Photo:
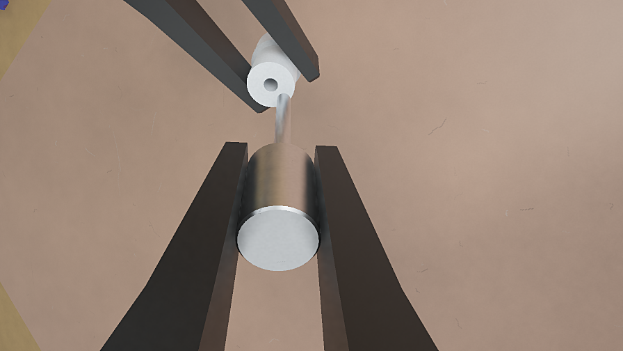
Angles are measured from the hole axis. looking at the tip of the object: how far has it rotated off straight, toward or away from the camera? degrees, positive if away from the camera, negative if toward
+4.6°
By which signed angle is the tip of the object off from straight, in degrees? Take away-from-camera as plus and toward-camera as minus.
+4.6°
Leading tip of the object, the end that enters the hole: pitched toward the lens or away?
Away
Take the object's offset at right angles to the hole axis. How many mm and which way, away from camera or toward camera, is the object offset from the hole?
2.1 mm away from the camera.
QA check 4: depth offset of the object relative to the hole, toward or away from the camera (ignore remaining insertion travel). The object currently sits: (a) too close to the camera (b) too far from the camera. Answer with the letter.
b
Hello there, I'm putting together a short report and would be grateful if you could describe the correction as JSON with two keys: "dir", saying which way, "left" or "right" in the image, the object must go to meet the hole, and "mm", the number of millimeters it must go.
{"dir": "left", "mm": 5.4}
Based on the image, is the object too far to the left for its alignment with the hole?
No
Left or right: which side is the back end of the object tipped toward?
Right
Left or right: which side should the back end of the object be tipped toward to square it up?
Left
